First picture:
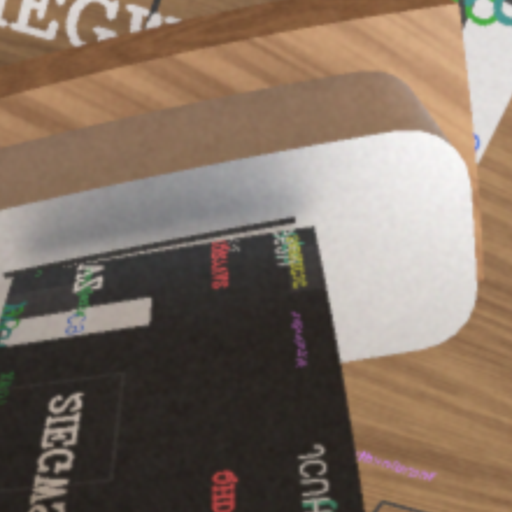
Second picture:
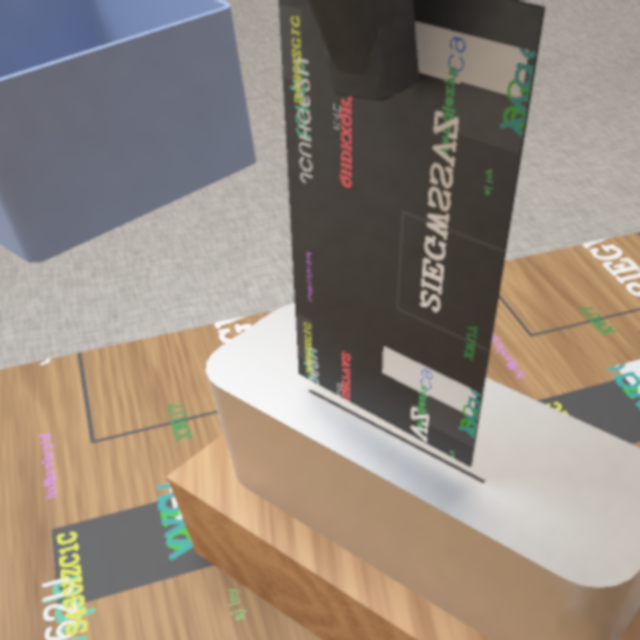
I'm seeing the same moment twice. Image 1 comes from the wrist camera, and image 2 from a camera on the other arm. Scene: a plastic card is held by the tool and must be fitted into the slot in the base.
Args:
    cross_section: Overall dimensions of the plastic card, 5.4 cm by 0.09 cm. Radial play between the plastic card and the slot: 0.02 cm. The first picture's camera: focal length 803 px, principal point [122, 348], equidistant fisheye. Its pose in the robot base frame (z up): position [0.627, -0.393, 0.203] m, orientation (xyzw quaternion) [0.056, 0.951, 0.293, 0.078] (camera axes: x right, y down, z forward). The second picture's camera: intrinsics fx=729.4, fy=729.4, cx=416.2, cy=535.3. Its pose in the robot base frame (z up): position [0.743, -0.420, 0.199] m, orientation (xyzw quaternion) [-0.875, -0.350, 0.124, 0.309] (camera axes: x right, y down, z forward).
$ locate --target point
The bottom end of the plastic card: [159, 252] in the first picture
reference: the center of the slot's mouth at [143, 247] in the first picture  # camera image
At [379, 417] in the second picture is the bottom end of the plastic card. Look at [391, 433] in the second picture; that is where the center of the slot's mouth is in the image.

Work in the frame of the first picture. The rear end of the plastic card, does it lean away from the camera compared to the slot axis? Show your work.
If it were straight, the plastic card would be seen about 28° from end-on
It's seen about 35° from end-on
Its rear end leans 35 - 28 = 7° away from the camera, so its tip points towards the camera
Final answer: yes
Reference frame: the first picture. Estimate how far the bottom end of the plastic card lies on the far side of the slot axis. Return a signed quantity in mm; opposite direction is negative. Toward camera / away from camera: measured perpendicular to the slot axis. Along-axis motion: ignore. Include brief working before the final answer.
The first picture: tip at [159, 252], slot at [143, 247]
The second picture: tip at [379, 417], slot at [391, 433]
Let g be the gap along the axis, d the offset away from the first picture's camera, and s the offset to the right in the first picture
s ≈ 2.8 mm
In the first picture it looks 0.2 mm out along the axis: 0.47 g + 0.88 d - 0.02 s = 0.2
In the second picture it looks 3.8 mm out along the axis: 0.73 g + 0.31 d + 0.61 s = 3.8
Solving: g = 3.5 mm, d = -1.6 mm
Final answer: -1.6
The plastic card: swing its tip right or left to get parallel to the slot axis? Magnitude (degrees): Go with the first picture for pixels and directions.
right, 3 degrees
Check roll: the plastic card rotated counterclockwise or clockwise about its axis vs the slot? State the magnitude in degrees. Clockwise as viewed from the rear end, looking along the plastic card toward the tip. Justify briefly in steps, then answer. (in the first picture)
Across its tip, its midline runs from [21, 276] to [306, 228]
Matched to the slot, that would run from [22, 279] to [306, 225]
So it's rolled about 2° clockwise
Final answer: clockwise, 2 degrees
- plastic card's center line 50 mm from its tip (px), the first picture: [141, 477]
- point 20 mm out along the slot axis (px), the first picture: [132, 306]
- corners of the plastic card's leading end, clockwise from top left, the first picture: [20, 274], [306, 226], [306, 230], [21, 278]
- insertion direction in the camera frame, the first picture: [0.12, -0.57, 0.82]
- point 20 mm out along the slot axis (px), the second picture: [389, 367]
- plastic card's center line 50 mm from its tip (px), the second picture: [388, 206]
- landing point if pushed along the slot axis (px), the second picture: [380, 428]
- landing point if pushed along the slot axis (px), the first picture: [161, 242]
